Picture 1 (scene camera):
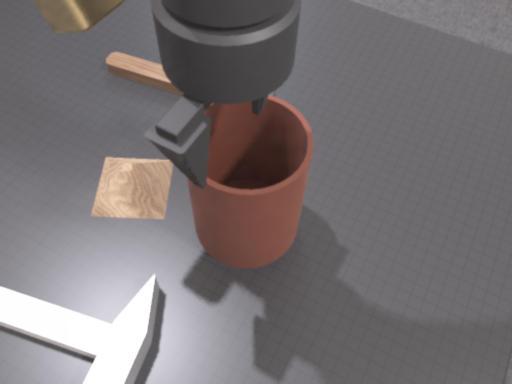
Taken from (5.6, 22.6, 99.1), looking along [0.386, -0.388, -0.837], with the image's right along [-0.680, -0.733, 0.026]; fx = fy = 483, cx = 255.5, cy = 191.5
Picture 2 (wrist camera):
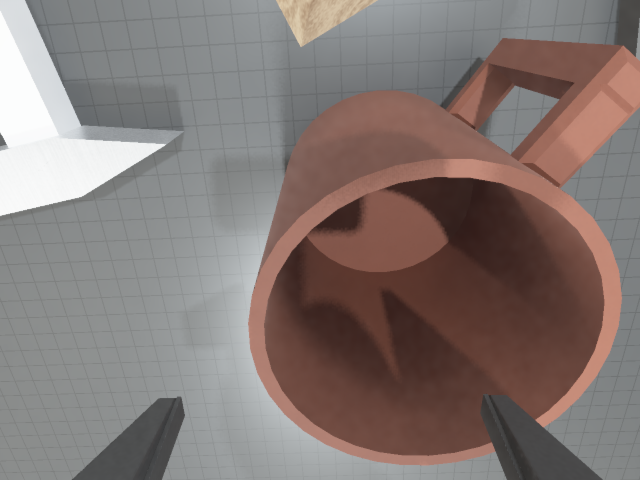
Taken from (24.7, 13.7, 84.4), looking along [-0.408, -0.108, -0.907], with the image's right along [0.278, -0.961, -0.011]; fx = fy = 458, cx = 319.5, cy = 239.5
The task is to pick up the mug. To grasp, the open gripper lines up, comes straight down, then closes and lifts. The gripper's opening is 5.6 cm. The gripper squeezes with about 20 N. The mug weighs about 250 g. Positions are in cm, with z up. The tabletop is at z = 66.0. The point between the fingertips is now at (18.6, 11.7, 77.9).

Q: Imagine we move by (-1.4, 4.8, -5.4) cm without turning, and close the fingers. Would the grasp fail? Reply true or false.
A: true

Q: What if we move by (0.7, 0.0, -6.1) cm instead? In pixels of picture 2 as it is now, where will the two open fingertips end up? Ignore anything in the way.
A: (243, 237) and (428, 234)

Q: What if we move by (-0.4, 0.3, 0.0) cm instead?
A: (162, 417) and (455, 415)

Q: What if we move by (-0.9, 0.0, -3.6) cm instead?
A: (216, 328) and (425, 325)

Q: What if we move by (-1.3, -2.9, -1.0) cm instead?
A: (312, 439) and (560, 437)

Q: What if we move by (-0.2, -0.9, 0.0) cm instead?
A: (225, 424) and (517, 421)

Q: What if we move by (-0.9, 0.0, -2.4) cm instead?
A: (205, 359) and (435, 356)

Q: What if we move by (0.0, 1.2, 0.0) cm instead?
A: (118, 391) and (419, 388)

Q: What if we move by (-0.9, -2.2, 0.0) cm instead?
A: (283, 461) and (563, 459)
